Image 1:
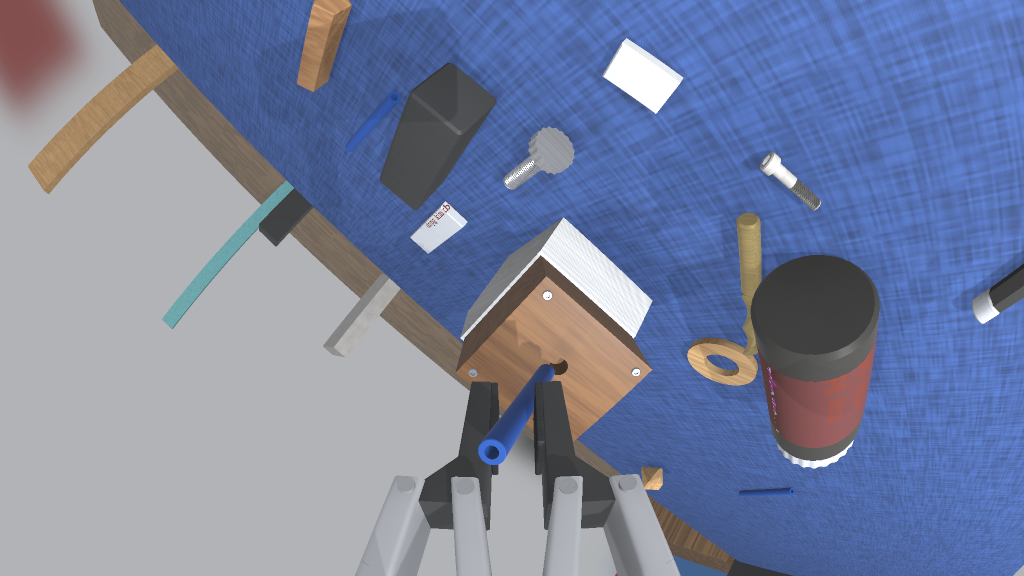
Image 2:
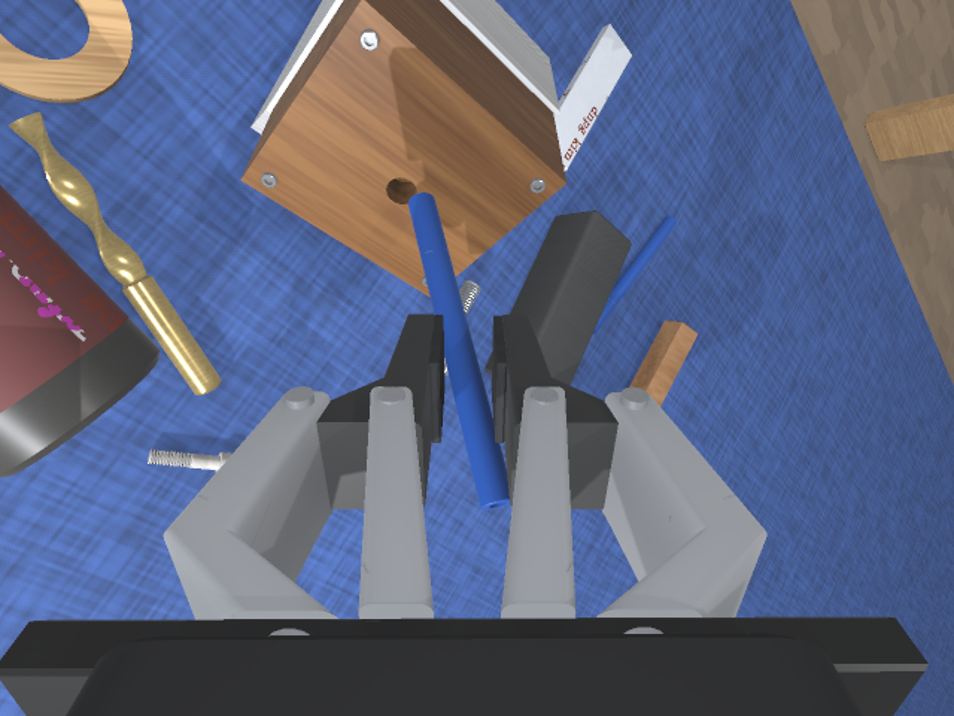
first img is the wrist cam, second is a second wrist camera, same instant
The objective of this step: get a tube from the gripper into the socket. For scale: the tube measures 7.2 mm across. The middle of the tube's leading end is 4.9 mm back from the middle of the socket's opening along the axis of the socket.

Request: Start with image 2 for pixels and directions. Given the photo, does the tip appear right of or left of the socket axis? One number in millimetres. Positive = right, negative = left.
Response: 5.6
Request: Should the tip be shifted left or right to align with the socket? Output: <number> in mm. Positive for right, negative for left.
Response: -5.6
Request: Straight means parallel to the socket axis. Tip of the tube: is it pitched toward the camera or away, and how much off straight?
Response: Toward, 11°
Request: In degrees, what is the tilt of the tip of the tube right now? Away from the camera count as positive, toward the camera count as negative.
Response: -11°
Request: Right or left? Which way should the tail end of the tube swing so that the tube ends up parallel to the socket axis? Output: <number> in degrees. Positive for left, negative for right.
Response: 15
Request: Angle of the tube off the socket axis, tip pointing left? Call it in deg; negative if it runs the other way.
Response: 15
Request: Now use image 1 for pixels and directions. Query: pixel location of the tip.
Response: [546, 372]
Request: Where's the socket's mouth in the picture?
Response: [558, 366]
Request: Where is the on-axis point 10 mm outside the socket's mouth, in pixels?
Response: [560, 377]
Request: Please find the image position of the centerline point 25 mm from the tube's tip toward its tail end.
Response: [534, 389]
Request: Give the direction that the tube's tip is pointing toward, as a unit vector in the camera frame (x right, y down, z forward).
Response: [0.24, -0.06, 0.97]
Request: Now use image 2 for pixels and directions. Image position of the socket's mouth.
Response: [401, 191]
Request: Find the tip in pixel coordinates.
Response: [421, 202]
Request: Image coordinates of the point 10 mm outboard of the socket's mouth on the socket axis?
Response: [398, 214]
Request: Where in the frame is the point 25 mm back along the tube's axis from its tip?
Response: [441, 280]
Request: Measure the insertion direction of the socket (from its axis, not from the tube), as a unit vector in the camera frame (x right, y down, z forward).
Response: [-0.01, -0.77, 0.63]
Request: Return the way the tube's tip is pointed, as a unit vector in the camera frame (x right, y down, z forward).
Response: [-0.23, -0.88, 0.42]
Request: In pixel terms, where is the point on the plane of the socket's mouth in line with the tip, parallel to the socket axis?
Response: [422, 191]
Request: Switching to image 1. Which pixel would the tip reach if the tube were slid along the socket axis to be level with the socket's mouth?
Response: [545, 366]
